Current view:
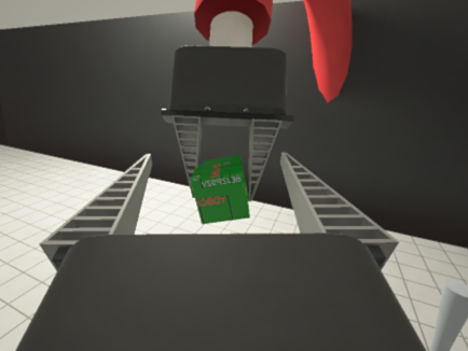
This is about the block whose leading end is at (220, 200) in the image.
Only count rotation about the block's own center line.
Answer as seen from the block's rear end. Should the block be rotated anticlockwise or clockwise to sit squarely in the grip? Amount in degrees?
anticlockwise, 14 deg
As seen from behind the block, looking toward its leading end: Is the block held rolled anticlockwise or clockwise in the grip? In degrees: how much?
clockwise, 14 deg
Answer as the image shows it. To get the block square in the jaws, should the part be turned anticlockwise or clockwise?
clockwise
